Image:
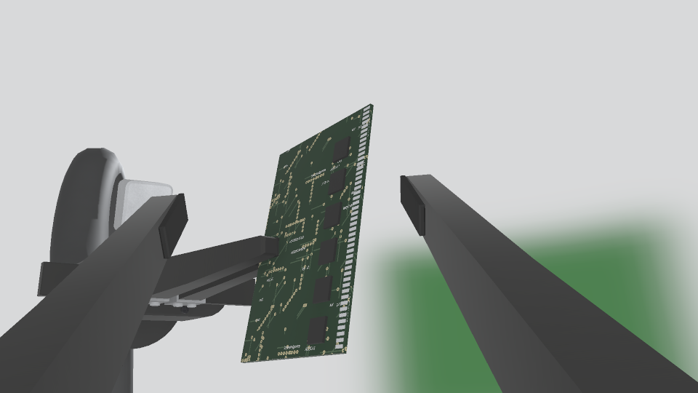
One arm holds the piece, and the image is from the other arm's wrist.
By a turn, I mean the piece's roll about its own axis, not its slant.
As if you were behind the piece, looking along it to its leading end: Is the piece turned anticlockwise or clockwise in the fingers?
Anticlockwise

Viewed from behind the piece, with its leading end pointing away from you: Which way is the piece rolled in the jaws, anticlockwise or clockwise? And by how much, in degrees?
12 degrees anticlockwise
